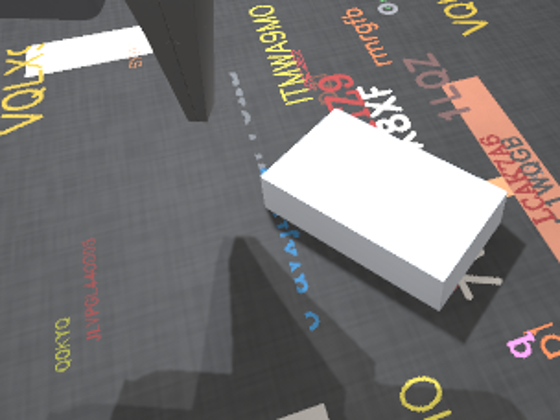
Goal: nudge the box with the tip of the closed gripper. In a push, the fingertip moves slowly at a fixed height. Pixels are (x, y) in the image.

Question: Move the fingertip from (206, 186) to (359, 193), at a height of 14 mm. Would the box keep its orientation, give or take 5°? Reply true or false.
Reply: true
